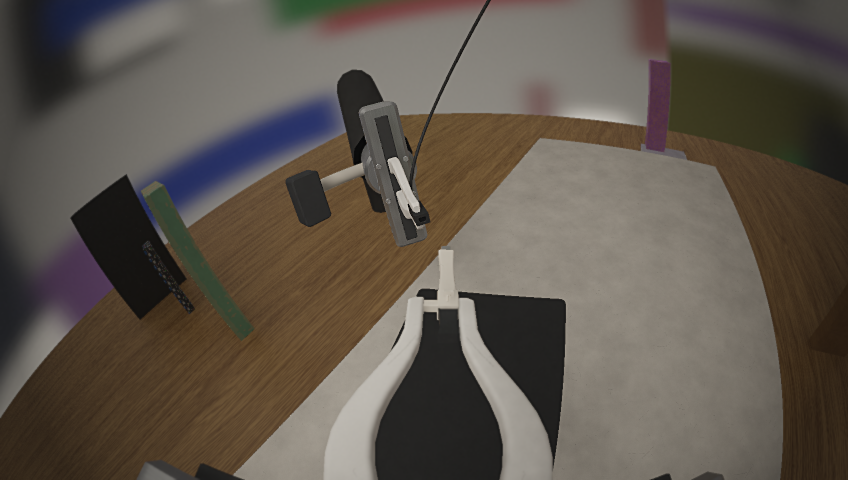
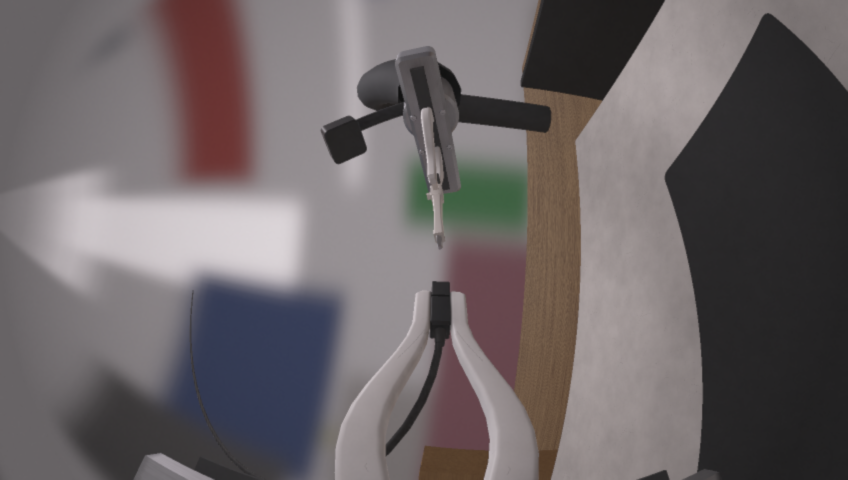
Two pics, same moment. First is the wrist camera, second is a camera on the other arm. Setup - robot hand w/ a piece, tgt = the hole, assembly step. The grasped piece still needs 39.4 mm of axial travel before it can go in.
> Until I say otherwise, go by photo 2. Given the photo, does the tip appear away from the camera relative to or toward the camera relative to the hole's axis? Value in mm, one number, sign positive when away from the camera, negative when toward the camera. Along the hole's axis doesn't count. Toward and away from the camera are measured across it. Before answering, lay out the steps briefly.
Photo 2: tip at (440, 247), hole at (440, 290)
Photo 1: tip at (445, 247), hole at (422, 219)
Let g be the gap along the axis, d the offset away from photo 2's camera, and s the offset to the right in photo 2
s ≈ -0.3 mm
In photo 2 it looks 22.2 mm out along the axis: 0.62 g - 0.78 d = 22.2
In photo 1 it looks 2.8 mm across the axis (right is positive): 0.95 d - 0.32 s = 2.8
Solving: g = 39.4 mm, d = 2.8 mm
Answer: 2.8

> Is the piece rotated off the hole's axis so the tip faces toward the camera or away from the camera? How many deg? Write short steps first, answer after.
Tip at (440, 247)
50 mm back along its center line: (436, 191)
If it were straight, that would be at (440, 209)
The difference has a component of 19.9 px toward the camera
At about 1.41 px/mm, that's 19.9 / 1.41 = 14.1 mm
Its tail end leans asin(14.1 / 50) = 16° that way, so its tip points away from the camera
Answer: 16 degrees away

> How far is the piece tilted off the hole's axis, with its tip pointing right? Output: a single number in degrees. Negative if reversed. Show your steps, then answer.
Tip at (440, 247)
50 mm back along its center line: (436, 191)
If it were straight, that would be at (440, 209)
The difference has a component of 3.2 px left
At about 1.52 px/mm, that's 3.2 / 1.52 = 2.1 mm
Its tail end leans asin(2.1 / 50) = 2° that way, so its tip points right
Answer: 2
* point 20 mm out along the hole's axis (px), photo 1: (430, 233)
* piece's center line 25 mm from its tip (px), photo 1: (446, 274)
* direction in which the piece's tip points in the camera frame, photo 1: [0.04, -0.47, 0.88]
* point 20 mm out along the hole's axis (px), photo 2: (440, 263)
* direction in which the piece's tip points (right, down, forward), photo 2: [0.00, 0.71, -0.70]
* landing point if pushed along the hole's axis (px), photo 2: (439, 295)
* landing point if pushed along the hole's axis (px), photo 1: (426, 217)

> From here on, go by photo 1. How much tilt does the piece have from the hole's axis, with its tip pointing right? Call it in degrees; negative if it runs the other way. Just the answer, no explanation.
17

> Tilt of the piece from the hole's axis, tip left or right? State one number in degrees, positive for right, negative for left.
17

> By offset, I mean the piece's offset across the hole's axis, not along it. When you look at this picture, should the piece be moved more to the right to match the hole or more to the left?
left
